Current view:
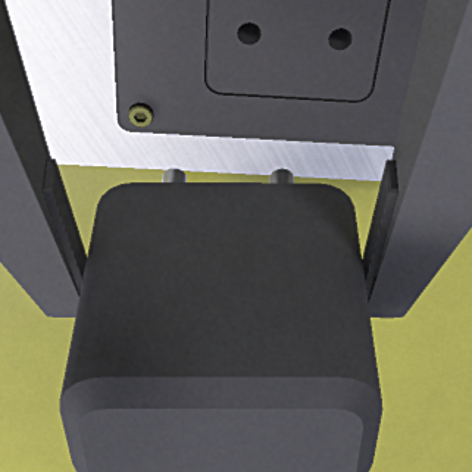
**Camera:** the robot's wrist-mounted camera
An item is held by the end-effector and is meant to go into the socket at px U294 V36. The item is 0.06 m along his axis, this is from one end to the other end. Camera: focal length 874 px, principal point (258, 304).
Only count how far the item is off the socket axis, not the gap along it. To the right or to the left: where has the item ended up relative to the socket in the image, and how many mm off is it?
To the left, 13.5 mm
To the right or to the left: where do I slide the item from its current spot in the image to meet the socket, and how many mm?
To the right, 13.5 mm
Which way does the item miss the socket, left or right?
left
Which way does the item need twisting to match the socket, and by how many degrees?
Clockwise, 3.5°
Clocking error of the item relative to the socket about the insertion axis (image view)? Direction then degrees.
CCW 3.5 deg
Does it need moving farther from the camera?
No.
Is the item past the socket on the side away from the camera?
Yes
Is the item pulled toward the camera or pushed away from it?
pushed
